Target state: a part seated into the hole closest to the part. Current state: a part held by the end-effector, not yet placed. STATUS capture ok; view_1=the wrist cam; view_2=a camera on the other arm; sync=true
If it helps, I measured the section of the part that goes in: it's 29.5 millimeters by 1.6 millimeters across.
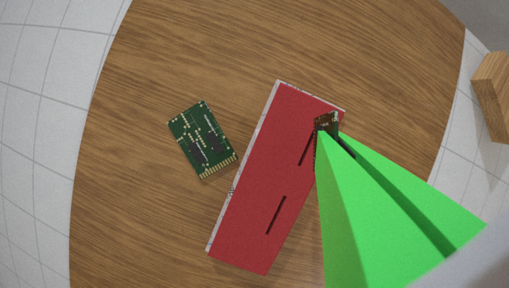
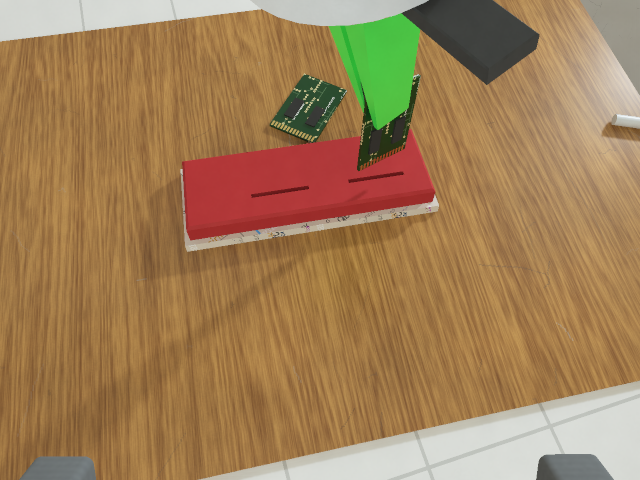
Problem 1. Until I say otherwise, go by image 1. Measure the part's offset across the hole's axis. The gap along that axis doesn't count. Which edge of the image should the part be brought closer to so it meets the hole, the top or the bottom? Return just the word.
bottom

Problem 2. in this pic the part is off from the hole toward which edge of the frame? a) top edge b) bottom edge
a

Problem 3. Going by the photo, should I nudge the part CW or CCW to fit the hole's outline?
Nudge it 23.0° CW.

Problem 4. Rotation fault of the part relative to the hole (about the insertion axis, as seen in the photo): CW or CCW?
CCW

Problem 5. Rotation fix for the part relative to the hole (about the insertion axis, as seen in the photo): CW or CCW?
CW

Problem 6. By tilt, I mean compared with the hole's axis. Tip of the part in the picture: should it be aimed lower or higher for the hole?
higher

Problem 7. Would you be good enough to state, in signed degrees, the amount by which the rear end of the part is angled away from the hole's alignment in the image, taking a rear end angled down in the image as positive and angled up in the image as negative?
-3.4°

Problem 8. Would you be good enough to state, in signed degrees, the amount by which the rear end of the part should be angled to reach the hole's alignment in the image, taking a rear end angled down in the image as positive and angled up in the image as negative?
+3.4°
